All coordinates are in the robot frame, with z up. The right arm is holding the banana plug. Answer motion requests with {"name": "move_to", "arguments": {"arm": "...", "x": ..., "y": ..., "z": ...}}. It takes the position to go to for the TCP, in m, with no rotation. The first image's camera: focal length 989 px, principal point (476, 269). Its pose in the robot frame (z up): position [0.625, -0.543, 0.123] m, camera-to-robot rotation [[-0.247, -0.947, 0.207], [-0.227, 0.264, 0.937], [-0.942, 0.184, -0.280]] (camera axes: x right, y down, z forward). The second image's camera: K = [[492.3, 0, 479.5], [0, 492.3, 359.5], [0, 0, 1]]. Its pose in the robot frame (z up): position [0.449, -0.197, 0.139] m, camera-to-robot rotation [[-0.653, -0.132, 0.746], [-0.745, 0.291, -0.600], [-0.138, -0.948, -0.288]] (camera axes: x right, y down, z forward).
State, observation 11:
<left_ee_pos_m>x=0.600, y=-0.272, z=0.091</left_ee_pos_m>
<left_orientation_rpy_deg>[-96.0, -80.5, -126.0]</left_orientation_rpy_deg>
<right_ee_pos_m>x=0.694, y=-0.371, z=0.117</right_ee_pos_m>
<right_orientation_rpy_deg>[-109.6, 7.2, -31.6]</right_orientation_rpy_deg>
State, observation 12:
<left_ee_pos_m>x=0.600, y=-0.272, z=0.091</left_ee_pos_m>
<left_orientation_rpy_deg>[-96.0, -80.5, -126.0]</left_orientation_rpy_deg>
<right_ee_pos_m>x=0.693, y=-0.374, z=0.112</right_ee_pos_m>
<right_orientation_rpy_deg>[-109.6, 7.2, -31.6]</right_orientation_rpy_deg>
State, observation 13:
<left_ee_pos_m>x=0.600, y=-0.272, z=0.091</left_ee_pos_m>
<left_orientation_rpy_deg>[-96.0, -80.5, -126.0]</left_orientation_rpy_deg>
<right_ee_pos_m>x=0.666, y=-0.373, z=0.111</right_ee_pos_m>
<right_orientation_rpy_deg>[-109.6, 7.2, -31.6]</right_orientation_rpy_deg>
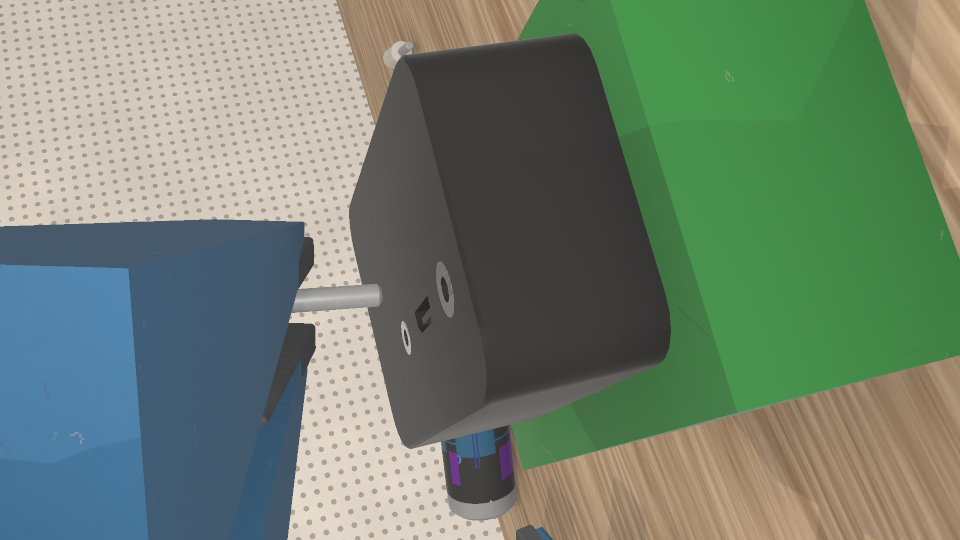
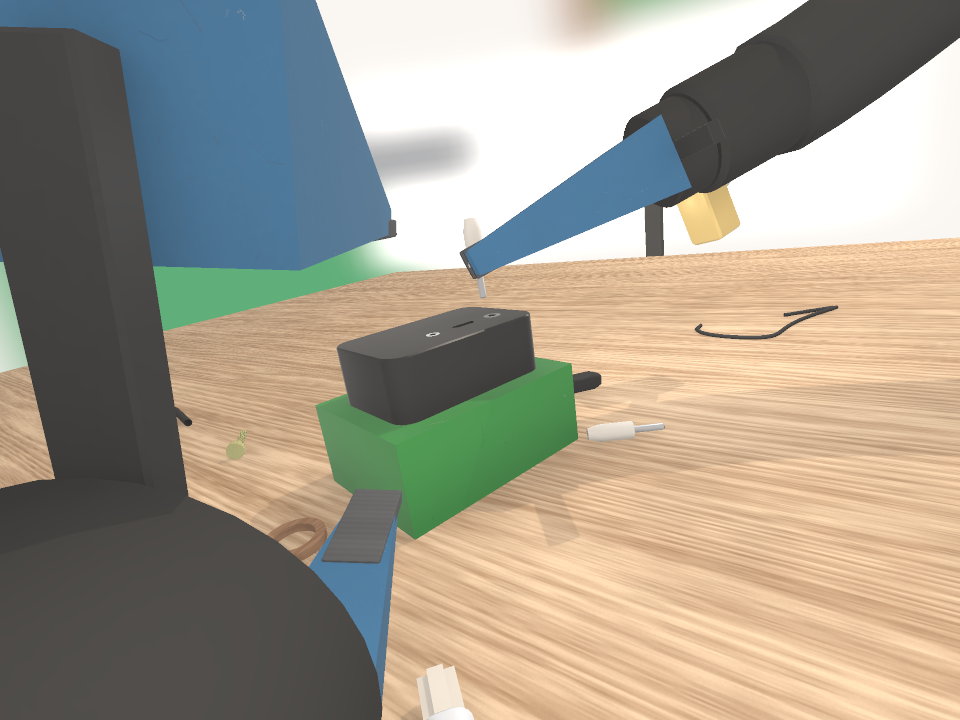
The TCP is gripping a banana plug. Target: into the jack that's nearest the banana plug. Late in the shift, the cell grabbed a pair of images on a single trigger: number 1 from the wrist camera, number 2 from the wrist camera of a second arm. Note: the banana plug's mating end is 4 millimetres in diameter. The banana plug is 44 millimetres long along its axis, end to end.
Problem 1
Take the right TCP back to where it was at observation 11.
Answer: {"name": "move_to", "arguments": {"arm": "right", "x": 0.694, "y": -0.371, "z": 0.117}}
